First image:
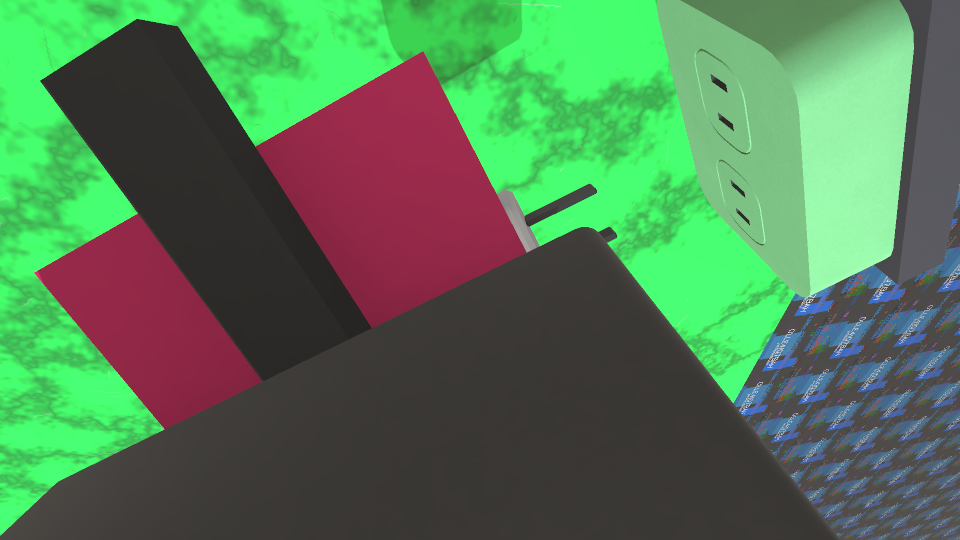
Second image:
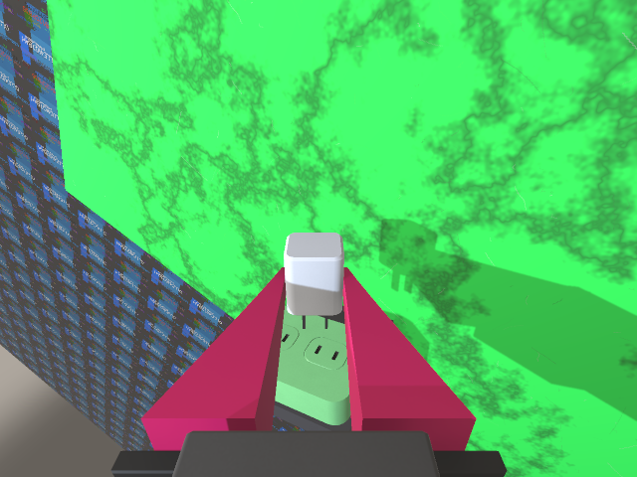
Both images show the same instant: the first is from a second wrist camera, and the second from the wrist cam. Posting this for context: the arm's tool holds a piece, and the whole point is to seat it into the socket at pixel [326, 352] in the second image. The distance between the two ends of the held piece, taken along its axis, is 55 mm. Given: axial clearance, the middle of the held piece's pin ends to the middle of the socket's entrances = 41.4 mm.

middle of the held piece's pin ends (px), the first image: (604, 209)
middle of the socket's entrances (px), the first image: (722, 103)
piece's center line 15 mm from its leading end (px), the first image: (550, 236)
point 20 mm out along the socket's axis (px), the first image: (653, 141)
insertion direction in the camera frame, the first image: [0.87, -0.48, -0.15]
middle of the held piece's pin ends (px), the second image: (315, 325)
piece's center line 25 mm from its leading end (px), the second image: (314, 291)
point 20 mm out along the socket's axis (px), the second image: (325, 331)
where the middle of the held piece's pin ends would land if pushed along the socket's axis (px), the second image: (318, 372)
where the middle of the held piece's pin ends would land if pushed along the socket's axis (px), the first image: (759, 125)

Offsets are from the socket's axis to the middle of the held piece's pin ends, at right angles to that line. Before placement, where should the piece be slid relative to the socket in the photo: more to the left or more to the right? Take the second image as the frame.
It should be slid more to the right.

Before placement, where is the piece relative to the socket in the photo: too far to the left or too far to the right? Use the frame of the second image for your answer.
It's too far to the left.

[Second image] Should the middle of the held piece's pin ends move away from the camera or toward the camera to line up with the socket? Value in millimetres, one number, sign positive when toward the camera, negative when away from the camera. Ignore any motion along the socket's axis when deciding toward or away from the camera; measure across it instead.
-15.6

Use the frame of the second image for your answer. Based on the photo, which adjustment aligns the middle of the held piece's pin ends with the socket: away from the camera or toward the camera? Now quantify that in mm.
15.6 mm away

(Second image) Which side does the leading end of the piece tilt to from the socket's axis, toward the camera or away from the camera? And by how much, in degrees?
1° toward

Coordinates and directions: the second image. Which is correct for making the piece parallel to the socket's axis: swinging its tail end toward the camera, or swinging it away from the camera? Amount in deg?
1° toward

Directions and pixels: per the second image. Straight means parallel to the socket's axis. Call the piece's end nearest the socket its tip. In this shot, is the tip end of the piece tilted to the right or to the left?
It's tilted to the left.

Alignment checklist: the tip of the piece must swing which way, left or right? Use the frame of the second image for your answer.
right

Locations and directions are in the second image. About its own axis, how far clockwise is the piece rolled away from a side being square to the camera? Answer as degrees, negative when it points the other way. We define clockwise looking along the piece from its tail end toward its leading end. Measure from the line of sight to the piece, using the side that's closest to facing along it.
1

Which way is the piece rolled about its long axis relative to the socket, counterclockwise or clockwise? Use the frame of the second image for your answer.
counterclockwise
